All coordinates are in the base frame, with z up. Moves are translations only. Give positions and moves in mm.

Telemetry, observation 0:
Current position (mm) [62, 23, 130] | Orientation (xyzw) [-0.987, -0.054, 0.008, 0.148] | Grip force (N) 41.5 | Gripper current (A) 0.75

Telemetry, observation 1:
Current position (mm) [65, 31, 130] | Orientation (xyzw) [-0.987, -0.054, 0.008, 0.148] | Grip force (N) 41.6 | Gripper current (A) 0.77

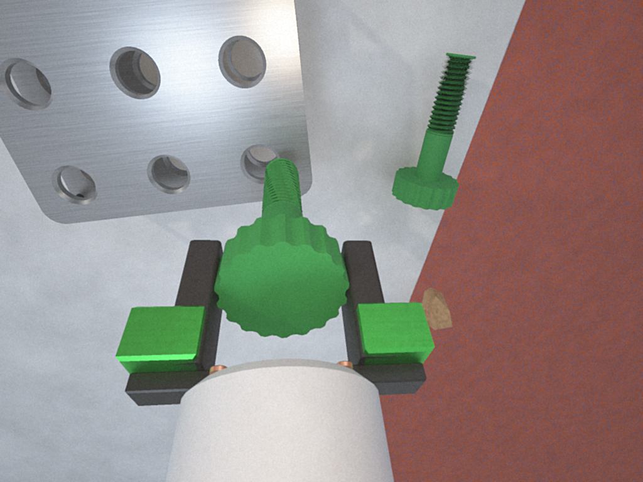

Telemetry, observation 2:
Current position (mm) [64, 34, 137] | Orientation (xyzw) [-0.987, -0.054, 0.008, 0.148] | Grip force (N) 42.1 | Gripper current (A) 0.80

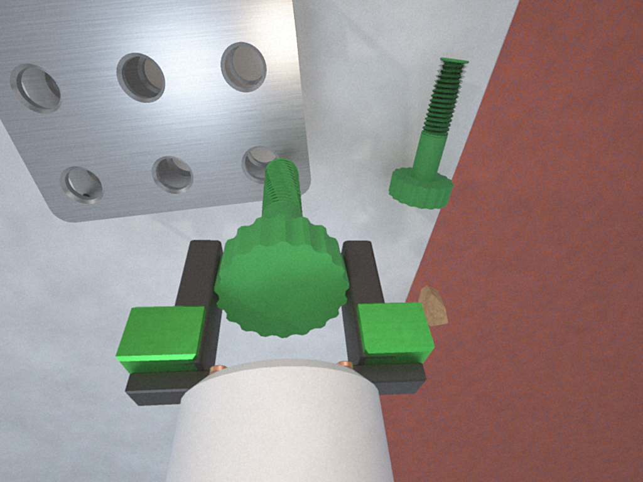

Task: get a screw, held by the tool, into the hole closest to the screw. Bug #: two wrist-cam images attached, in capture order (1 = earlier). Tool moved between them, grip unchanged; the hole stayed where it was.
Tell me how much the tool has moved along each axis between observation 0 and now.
[2, 11, 7]
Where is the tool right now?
[64, 34, 137]
